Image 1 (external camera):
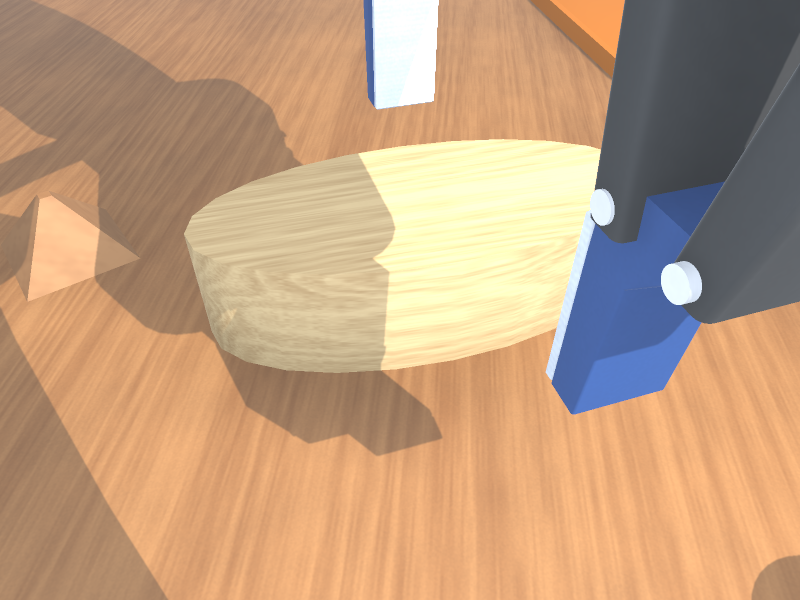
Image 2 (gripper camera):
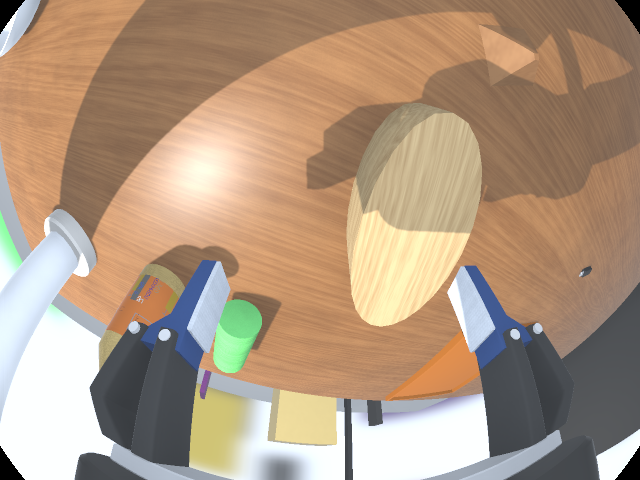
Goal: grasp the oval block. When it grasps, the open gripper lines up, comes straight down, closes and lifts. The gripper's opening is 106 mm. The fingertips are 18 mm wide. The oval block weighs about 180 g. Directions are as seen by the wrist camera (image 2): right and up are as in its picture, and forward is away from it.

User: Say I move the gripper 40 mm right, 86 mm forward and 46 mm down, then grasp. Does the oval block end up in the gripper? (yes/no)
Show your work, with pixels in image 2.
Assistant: Open fingertips: (316, 316) and (436, 313)
Their height above the table: 22 mm
Way in: clear.
Between the pads: nothing. They close 3 mm to the side of it.
Answer: no

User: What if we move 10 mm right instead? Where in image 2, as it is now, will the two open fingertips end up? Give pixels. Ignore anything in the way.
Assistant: (247, 276) and (469, 278)

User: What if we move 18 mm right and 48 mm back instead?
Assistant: (220, 306) and (555, 294)

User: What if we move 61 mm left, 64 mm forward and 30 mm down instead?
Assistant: (189, 297) and (323, 308)

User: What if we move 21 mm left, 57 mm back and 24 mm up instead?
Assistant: (91, 213) and (505, 219)
